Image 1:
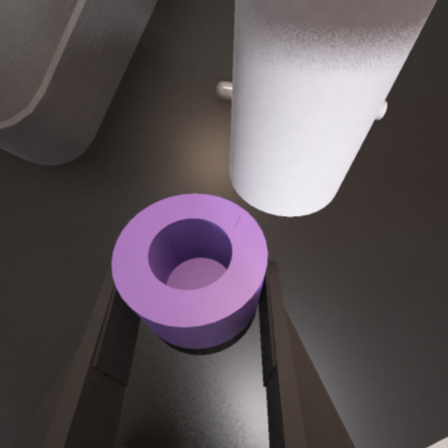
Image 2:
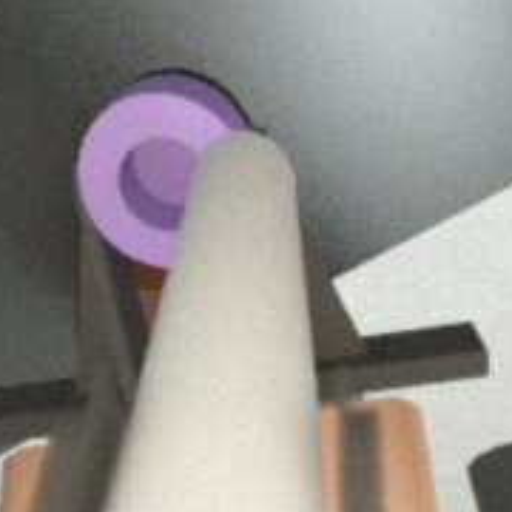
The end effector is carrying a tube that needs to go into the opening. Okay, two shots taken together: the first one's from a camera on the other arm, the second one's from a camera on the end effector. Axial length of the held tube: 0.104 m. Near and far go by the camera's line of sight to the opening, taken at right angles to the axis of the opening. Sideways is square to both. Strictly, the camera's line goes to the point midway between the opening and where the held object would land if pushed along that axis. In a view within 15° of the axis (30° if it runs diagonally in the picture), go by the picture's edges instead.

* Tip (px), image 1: [283, 173]
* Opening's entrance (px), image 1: [190, 251]
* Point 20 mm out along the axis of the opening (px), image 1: [168, 165]
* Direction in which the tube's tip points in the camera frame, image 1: [-0.04, 0.45, 0.89]
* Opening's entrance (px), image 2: [165, 185]
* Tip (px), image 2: [244, 183]
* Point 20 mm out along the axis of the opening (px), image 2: [148, 223]
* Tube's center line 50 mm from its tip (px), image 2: [234, 318]
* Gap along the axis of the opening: 16.3 mm
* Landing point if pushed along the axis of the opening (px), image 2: [249, 156]
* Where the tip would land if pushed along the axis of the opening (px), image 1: [269, 239]
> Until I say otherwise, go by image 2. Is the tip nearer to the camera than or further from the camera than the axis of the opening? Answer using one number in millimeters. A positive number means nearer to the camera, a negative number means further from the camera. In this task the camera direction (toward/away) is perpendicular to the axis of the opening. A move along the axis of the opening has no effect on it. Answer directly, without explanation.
10.4
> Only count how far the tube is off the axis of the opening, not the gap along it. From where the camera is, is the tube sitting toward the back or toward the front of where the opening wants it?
front
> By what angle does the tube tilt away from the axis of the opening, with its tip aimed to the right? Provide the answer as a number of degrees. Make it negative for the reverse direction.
-2
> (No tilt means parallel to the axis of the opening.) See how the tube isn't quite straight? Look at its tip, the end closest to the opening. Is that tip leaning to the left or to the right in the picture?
Left
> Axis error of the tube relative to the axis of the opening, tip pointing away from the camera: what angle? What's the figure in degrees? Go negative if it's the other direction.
1
